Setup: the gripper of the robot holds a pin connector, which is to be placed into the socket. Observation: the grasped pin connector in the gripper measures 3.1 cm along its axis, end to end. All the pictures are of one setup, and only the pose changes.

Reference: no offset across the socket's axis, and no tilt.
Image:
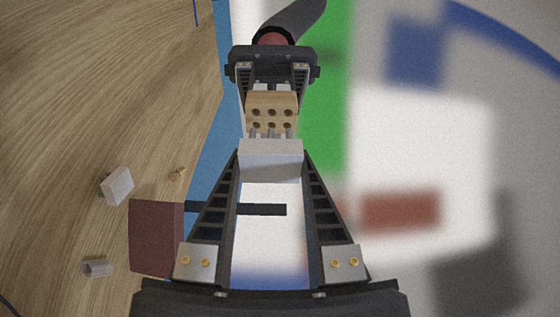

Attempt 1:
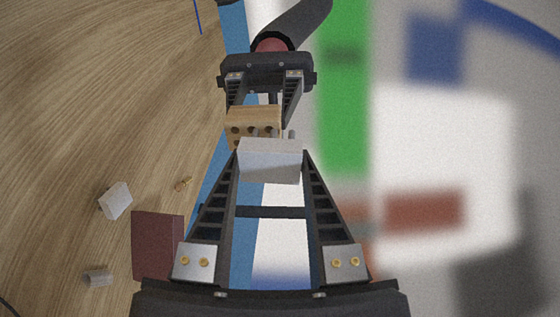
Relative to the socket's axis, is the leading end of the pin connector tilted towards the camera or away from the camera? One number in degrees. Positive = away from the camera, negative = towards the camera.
3
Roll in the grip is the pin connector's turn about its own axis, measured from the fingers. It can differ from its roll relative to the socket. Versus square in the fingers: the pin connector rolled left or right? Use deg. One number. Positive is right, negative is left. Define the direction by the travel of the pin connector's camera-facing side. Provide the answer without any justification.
-1
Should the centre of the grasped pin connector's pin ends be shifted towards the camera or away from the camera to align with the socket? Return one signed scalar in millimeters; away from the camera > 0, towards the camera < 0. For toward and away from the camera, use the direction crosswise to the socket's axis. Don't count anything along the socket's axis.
4
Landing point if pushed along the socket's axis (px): (274, 135)

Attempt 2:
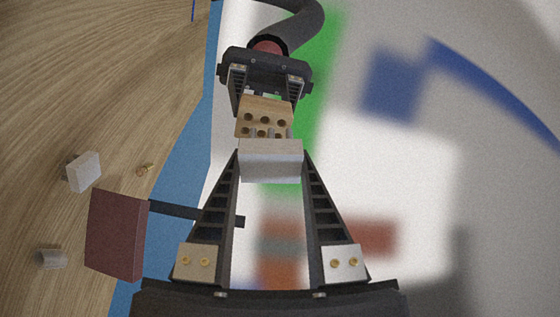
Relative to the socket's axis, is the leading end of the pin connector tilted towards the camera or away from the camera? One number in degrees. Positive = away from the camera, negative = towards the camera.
-3
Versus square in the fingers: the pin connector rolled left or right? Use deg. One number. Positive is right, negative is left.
0
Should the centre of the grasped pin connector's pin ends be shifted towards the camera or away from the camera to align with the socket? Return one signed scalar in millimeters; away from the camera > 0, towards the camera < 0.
-1
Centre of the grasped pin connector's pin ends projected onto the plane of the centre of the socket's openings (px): (270, 128)
